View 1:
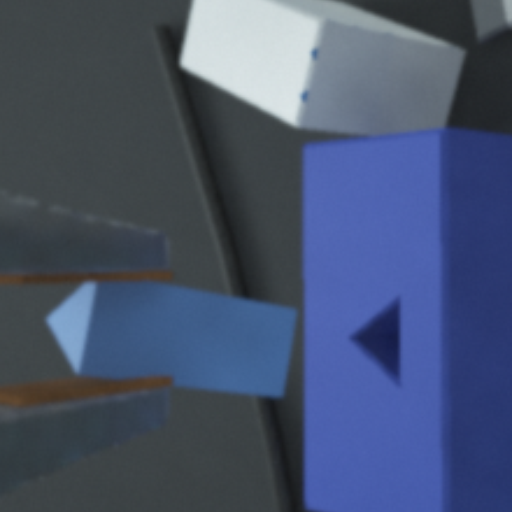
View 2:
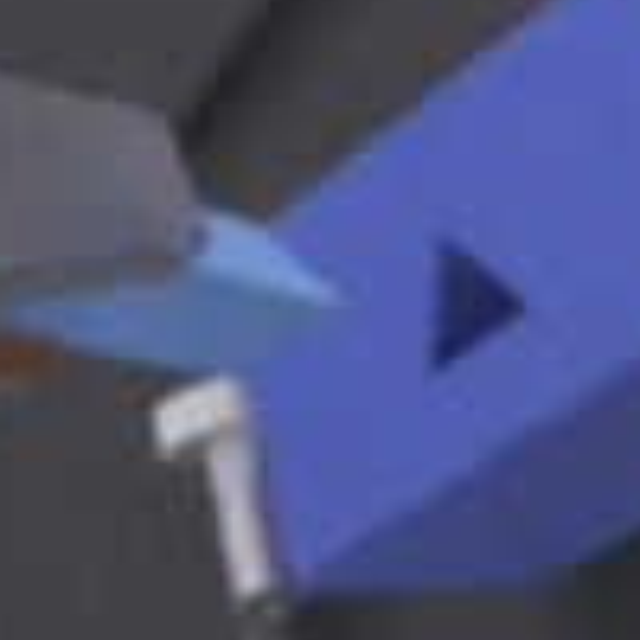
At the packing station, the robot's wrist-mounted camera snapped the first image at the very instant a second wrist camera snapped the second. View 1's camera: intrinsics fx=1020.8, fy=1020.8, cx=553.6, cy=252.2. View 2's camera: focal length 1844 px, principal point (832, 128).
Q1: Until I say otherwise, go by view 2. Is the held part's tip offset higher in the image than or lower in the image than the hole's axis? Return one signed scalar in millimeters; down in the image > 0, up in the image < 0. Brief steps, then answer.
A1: Tip at (277, 303), hole at (464, 307)
Gap along the axis ≈ 18.6 mm
Pushed straight in, it lands at (468, 322)
Its miss has a component of 14.8 px down in the image
Scale that way ≈ 12.96 px/mm
Offset = 14.8 / 12.96 = 1.1 mm
Answer: 1.1

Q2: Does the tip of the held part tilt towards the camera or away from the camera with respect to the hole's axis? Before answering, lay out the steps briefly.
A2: If it were straight, the held part would be seen about 51° from end-on
It's seen about 41° from end-on
Its rear end leans 51 - 41 = 10° towards the camera, so its tip points away from the camera
Answer: away

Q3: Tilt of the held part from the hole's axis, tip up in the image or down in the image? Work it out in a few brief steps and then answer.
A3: Tip at (277, 303)
10 mm back along its center line: (175, 276)
If it were straight, that would be at (154, 291)
The difference has a component of 16.5 px up in the image
At about 15.57 px/mm, that's 16.5 / 15.57 = 1.1 mm
Its rear end leans asin(1.1 / 10) = 6° that way, so its tip points down in the image
Answer: down
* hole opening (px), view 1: (382, 340)
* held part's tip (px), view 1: (274, 351)
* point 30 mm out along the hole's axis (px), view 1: (183, 358)
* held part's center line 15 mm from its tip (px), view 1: (163, 335)
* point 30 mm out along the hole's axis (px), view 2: (131, 270)
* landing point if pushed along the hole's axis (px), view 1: (388, 341)

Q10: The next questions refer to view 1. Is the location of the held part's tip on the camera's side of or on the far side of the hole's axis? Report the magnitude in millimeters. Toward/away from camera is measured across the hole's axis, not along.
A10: 1.3 mm to the camera's side

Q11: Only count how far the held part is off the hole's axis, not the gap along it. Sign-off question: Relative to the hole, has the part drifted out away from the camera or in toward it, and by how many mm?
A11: In toward the camera, 1.3 mm

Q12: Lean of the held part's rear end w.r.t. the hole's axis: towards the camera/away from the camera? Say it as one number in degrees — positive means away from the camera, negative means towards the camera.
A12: -1
